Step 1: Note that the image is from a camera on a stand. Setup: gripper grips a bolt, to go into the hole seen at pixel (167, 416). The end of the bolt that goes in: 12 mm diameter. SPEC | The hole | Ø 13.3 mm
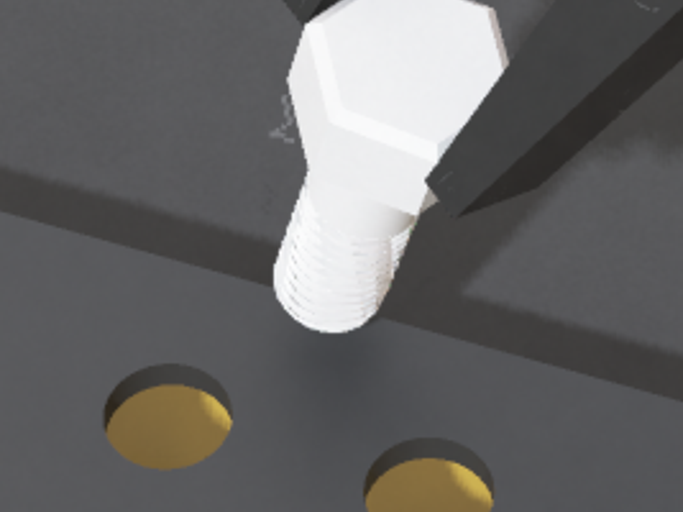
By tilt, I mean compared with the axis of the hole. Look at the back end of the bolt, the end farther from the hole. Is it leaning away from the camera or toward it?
Toward it

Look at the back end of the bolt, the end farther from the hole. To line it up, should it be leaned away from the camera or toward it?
Away

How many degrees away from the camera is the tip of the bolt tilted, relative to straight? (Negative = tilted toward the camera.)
9°

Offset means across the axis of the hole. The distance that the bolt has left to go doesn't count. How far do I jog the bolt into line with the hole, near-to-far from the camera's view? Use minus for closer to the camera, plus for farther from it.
-12 mm

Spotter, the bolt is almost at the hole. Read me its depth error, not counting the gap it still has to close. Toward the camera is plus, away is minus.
-12 mm

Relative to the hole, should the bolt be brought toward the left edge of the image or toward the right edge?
It should be brought toward the left edge.

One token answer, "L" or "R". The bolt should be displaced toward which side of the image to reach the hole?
L

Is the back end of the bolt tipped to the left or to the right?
right

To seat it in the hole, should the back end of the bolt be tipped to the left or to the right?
left

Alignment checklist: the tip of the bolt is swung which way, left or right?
left
